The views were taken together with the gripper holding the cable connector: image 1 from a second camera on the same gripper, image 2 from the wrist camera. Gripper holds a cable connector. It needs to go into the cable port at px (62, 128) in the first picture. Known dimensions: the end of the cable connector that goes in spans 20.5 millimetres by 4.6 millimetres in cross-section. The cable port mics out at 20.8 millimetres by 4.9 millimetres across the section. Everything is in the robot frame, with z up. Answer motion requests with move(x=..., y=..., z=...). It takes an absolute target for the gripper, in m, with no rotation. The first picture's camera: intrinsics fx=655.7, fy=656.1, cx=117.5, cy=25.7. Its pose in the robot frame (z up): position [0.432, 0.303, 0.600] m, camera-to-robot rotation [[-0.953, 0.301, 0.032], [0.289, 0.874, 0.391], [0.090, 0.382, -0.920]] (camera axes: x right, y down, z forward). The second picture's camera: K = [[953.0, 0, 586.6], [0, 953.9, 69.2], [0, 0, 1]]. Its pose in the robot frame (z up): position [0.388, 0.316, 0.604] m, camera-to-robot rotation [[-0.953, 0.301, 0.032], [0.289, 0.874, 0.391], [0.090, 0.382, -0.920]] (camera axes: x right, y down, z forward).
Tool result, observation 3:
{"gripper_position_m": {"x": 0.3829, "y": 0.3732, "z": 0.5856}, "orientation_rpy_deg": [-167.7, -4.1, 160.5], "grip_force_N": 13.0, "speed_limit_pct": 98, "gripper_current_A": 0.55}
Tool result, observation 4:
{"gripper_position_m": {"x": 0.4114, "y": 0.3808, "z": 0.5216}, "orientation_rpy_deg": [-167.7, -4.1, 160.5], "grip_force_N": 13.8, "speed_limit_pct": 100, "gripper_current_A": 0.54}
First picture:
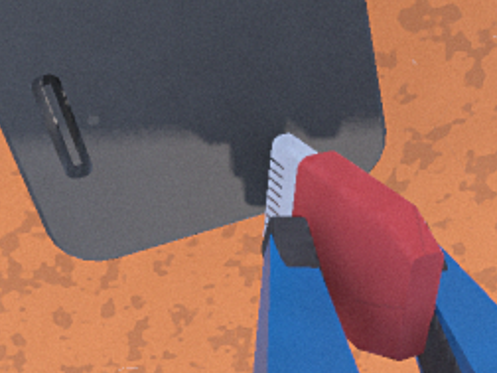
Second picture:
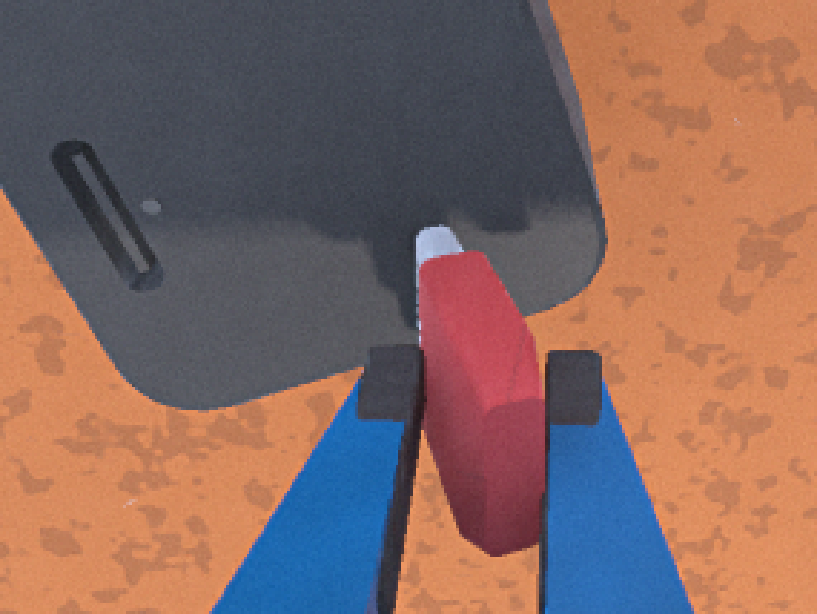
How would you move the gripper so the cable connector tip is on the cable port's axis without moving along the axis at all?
move(x=0.4431, y=0.3592, z=0.5216)

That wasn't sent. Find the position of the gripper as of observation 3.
{"x": 0.3829, "y": 0.3732, "z": 0.5856}

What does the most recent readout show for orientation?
[-167.7, -4.1, 160.5]
